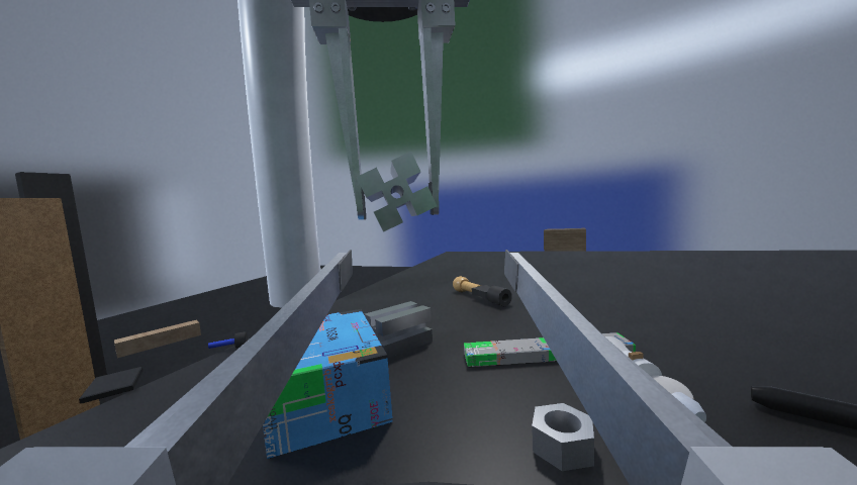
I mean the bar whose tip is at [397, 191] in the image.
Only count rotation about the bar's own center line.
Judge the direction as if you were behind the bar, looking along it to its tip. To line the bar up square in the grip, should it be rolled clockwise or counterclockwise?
Counterclockwise
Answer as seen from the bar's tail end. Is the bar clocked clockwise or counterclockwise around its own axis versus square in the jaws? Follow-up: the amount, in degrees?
22° clockwise
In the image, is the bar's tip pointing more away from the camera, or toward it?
Toward
